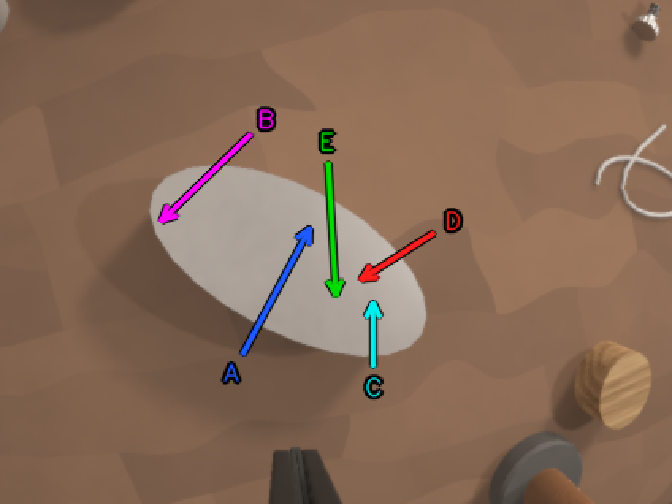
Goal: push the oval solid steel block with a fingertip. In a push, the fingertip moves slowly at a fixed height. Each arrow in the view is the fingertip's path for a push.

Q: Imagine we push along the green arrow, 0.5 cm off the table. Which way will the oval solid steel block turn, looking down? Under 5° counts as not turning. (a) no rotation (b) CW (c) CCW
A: b
